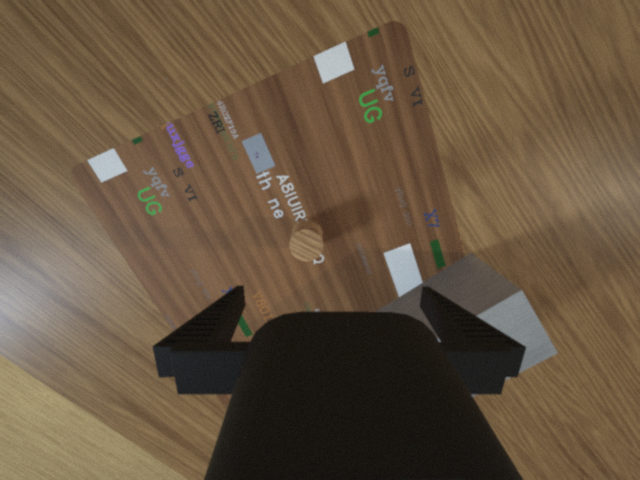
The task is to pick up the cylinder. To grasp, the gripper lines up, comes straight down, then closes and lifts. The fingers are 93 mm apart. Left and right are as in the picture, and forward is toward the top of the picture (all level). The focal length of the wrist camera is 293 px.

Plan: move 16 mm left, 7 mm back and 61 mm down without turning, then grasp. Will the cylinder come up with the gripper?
No.

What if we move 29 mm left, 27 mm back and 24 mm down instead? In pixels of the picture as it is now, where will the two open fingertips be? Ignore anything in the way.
[210, 315] and [357, 316]

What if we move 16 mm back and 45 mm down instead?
[261, 283] and [396, 284]

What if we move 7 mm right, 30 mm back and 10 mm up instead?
[258, 354] and [433, 354]
